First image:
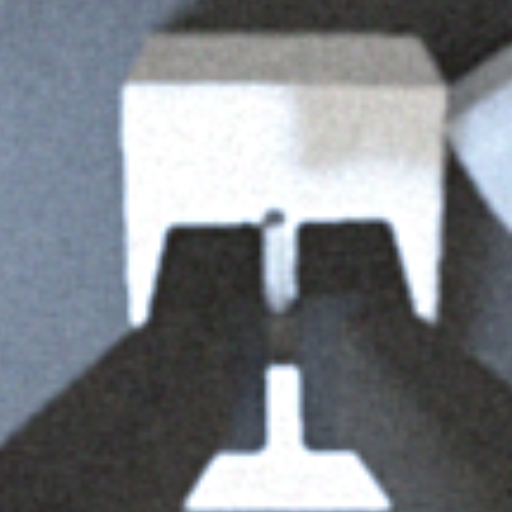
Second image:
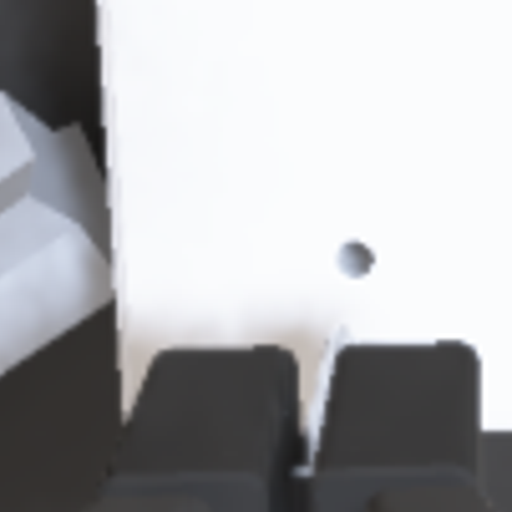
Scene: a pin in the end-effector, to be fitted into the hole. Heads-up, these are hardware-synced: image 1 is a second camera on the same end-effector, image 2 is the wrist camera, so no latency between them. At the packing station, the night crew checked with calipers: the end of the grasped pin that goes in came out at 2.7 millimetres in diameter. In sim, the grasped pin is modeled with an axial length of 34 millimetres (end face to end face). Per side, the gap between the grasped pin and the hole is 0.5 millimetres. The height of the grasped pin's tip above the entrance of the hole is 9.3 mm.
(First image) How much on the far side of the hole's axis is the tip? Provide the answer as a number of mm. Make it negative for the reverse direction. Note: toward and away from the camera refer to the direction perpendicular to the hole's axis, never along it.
-2.4
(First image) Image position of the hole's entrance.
(275, 219)
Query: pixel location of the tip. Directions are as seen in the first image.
(276, 226)
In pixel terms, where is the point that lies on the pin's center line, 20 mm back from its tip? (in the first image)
(279, 289)
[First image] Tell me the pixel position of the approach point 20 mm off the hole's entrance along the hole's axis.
(276, 277)
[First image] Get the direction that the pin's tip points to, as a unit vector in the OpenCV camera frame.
[-0.04, -0.30, 0.95]
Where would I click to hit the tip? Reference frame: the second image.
(344, 325)
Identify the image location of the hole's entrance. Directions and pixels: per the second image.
(353, 261)
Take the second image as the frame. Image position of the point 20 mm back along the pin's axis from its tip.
(323, 426)
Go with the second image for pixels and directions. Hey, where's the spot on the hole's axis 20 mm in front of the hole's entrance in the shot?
(335, 349)
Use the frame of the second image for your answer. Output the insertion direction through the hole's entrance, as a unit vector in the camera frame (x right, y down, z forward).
[-0.04, -0.31, 0.95]
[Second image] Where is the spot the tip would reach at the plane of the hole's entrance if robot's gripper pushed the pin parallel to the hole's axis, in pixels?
(352, 286)
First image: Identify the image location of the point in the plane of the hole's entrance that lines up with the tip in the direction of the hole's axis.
(276, 202)
